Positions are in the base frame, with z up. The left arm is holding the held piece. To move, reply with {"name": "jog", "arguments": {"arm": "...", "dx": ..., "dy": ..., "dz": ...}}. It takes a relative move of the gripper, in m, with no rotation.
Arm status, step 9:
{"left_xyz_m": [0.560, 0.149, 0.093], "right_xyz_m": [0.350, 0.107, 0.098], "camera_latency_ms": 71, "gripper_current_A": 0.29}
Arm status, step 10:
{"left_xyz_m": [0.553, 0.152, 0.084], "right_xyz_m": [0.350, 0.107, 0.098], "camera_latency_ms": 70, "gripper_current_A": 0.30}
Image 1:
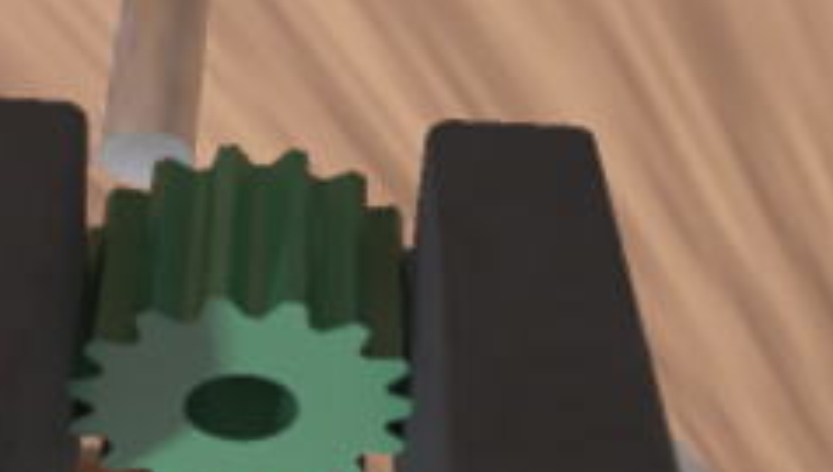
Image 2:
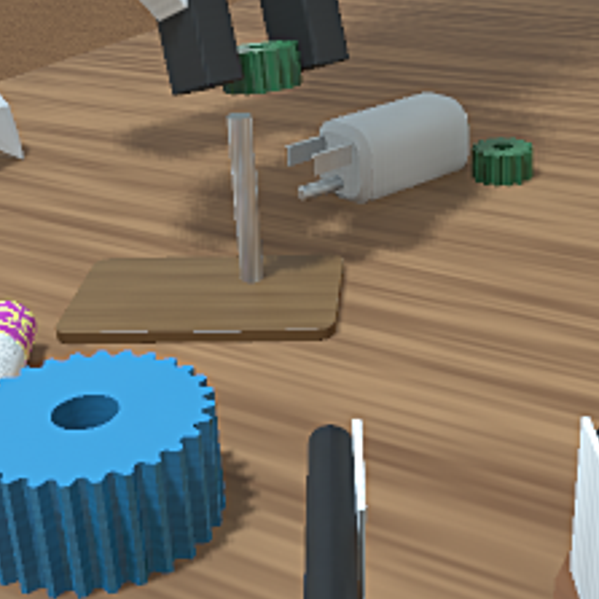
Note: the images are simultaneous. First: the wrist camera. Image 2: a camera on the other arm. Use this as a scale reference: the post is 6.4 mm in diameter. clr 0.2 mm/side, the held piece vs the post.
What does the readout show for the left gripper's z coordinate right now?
0.084 m
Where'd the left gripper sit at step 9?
[0.560, 0.149, 0.093]
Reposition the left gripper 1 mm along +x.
{"name": "jog", "arguments": {"arm": "left", "dx": 0.001, "dy": 0.000, "dz": 0.000}}
